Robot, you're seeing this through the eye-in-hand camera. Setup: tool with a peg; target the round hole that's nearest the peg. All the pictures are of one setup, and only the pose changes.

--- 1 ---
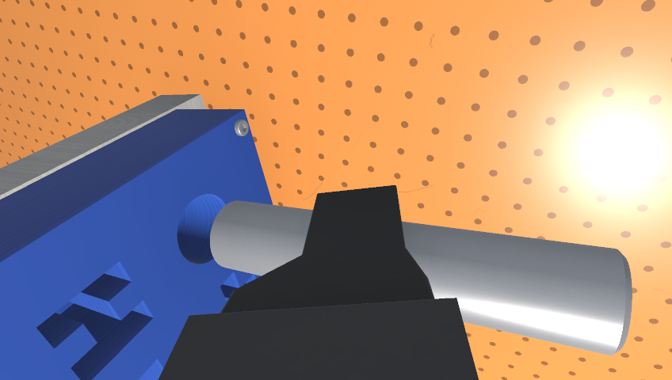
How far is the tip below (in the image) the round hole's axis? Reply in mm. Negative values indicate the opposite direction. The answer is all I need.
0.0

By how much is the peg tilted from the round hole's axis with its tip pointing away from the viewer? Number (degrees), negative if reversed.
0.0

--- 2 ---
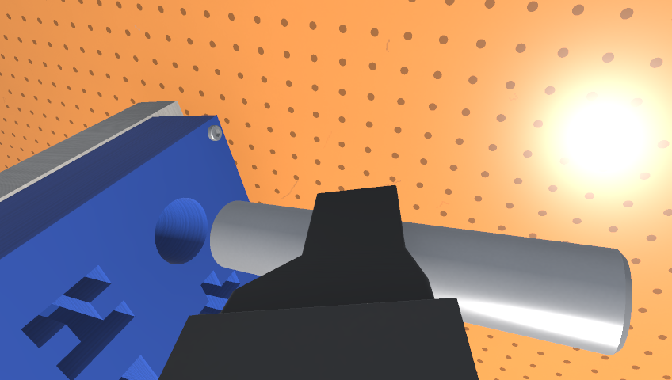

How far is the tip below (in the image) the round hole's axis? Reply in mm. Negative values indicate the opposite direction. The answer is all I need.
-1.5

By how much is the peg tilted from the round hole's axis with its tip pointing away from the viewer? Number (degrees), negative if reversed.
0.4

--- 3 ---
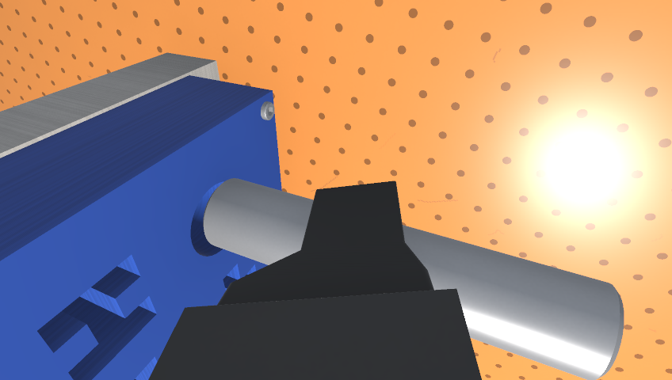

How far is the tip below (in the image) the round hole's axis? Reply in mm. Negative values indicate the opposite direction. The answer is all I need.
-3.0

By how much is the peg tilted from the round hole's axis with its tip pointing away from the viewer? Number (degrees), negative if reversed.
0.0
